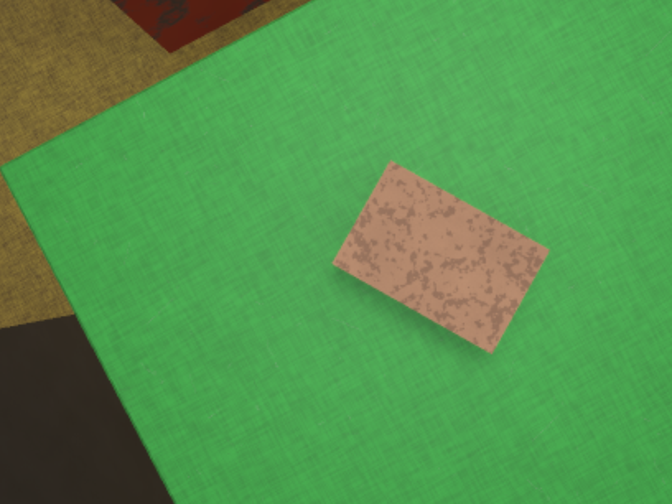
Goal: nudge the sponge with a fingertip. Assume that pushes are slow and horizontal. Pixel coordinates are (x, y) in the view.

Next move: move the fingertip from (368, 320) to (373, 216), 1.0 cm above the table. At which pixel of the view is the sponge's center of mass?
(439, 256)

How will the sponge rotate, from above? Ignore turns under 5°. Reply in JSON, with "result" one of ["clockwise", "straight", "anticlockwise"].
{"result": "clockwise"}
